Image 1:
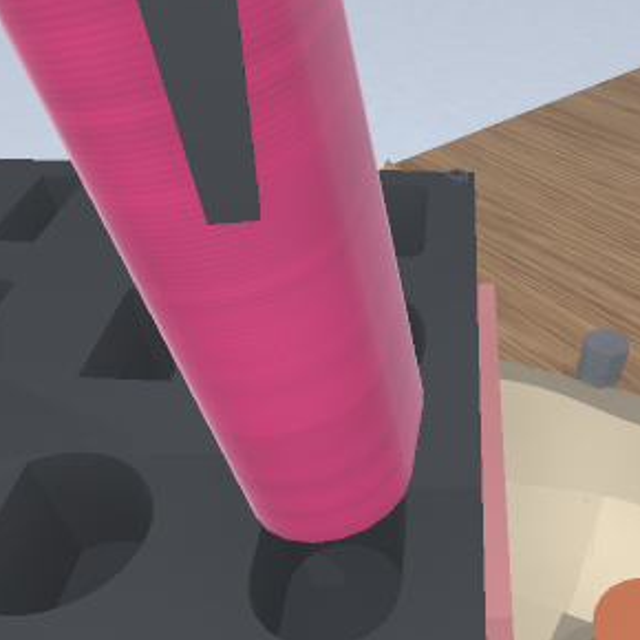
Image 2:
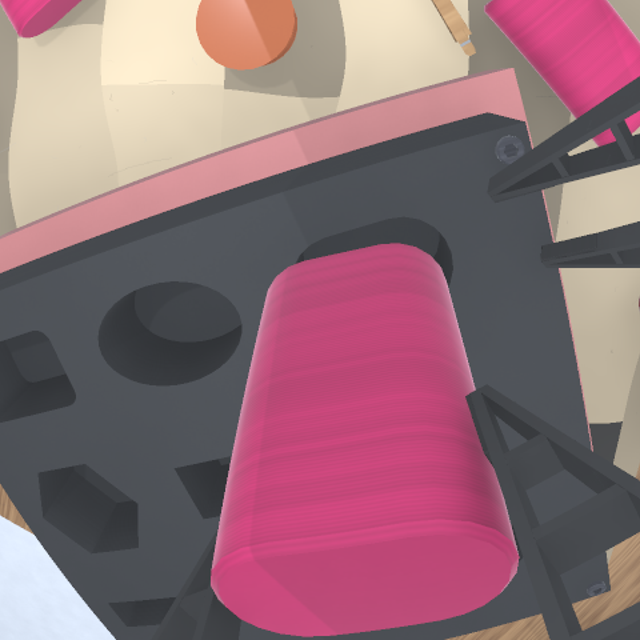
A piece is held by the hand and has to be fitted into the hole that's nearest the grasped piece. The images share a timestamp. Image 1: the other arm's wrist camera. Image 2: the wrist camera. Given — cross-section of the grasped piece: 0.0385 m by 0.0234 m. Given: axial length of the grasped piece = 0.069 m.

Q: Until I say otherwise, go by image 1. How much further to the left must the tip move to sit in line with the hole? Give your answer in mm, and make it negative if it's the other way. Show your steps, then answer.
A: Tip at (343, 446), hole at (331, 540)
Gap along the axis ≈ 20.5 mm
Pushed straight in, it lands at (350, 528)
Its miss has a component of 19.9 px to the right
Scale that way ≈ 5.8 px/mm
Offset = 19.9 / 5.8 = 3.4 mm
Final answer: 3.4

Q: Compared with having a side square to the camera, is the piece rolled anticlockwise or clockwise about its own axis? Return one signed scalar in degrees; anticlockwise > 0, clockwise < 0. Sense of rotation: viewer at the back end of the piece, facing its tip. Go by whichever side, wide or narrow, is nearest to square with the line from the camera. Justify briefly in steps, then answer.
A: Across its tip, its midline runs from (278, 449) to (410, 443)
Square to the camera, that would run from (276, 468) to (408, 425)
So it's rolled about 23° clockwise
Final answer: -23

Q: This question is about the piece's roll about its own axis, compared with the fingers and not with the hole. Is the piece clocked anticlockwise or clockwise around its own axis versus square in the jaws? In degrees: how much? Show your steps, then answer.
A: Across its tip, its midline runs from (278, 449) to (410, 443)
Square in the fingers, that would run from (276, 463) to (410, 429)
So it's rolled about 17° clockwise
Final answer: 17 degrees clockwise

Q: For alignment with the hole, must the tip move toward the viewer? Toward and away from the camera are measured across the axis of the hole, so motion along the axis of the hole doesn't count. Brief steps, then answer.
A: Image 1: tip at (343, 446), hole at (331, 540)
Image 2: tip at (355, 298), hole at (371, 276)
Let g be the gap along the axis, d the offset away from image 1's camera, and s the offset to the right in image 1
s ≈ 3.4 mm
In image 1 it looks 13.8 mm out along the axis: 0.59 g + 0.8 d - 0.02 s = 13.8
In image 2 it looks -3.5 mm across the axis (right is positive): -0.89 d - 0.46 s = -3.5
Solving: g = 20.6 mm, d = 2.2 mm
Final answer: Yes

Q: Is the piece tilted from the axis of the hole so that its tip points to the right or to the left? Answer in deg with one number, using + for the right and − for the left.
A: 10

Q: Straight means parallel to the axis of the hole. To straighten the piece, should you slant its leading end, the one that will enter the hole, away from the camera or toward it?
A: away

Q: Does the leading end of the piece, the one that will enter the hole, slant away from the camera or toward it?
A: toward

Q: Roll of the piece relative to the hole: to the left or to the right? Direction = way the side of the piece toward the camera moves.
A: Left

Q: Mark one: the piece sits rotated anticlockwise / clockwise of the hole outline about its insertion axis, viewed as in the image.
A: clockwise
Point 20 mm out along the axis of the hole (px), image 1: (321, 461)
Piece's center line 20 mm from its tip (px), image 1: (305, 335)
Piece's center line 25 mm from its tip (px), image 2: (356, 372)
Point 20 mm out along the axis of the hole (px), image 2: (372, 306)
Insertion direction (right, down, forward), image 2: [-0.08, -0.28, 0.96]
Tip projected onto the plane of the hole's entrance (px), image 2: (357, 268)

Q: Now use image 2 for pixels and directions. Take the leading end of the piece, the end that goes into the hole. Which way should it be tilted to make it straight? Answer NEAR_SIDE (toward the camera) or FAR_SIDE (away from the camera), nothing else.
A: FAR_SIDE

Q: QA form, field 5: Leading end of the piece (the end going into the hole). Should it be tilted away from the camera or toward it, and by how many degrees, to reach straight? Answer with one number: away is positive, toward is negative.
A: 11°
